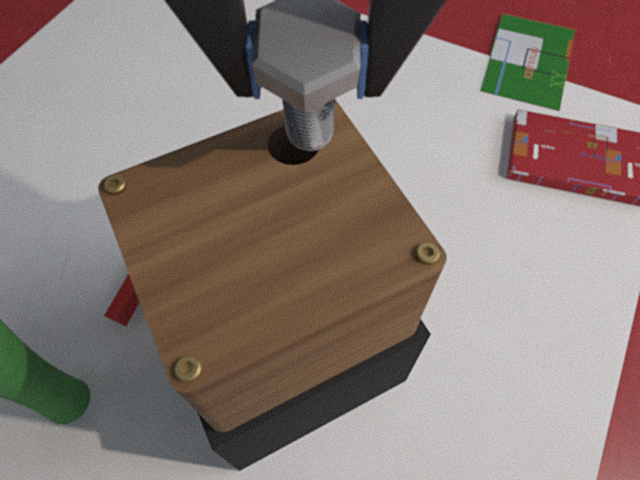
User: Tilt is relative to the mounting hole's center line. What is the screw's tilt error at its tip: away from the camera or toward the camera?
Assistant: The tip is off by 18° away from the camera.
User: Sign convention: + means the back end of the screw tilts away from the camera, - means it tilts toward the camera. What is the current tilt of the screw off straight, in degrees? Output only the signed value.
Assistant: -18
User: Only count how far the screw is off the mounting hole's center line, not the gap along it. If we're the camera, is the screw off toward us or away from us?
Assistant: away from us
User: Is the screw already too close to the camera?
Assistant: No
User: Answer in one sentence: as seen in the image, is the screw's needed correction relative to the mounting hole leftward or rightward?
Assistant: Its needed correction is leftward.
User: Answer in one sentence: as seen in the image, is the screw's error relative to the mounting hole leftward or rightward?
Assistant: Its error is rightward.
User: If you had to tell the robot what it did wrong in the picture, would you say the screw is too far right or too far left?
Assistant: I'd say it's too far right.
